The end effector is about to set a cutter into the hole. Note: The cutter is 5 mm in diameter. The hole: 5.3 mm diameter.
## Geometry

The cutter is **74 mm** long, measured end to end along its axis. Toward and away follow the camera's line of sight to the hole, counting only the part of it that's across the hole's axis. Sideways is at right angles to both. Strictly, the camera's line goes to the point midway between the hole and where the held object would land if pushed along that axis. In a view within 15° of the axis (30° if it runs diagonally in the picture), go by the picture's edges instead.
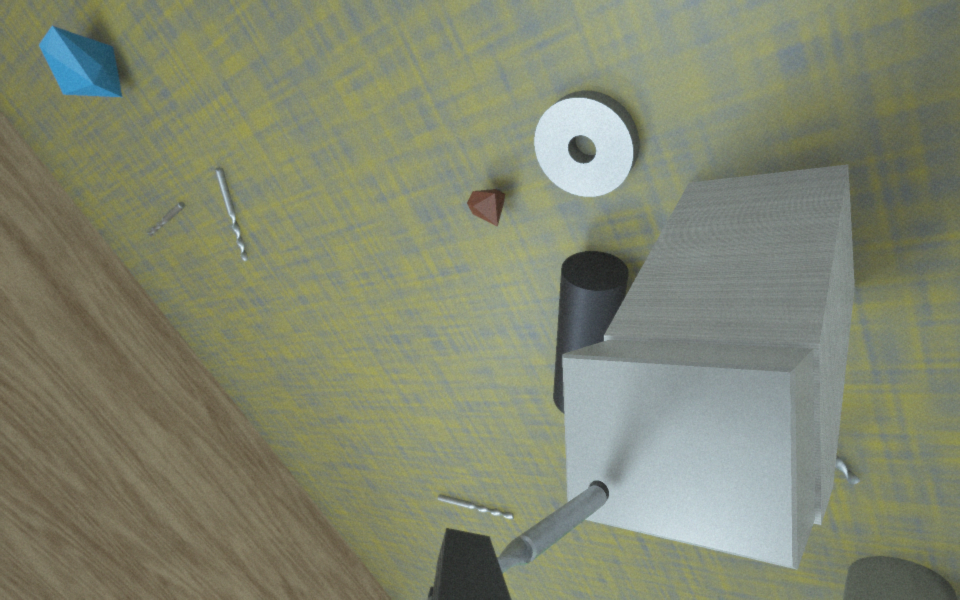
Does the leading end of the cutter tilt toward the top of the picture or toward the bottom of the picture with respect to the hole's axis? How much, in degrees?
Down, 1°
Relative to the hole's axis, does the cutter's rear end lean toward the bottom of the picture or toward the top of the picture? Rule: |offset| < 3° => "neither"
neither
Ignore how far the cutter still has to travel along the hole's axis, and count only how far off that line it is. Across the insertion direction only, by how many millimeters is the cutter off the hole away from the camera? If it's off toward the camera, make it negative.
-2 mm
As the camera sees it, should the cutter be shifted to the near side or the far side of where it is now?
the far side
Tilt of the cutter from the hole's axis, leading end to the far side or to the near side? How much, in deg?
Far side, 2°
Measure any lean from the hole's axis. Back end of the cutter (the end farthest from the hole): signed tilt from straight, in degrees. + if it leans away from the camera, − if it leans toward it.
-2°
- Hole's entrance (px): [598, 491]
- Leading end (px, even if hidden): [597, 495]
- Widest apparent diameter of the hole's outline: 23 px
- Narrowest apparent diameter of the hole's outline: 18 px
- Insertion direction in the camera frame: [0.58, -0.07, 0.81]
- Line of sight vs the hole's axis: 32°
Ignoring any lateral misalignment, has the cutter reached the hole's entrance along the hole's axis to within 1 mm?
No
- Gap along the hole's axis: 5 mm
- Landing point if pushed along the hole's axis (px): [606, 488]
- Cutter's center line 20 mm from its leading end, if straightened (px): [556, 528]
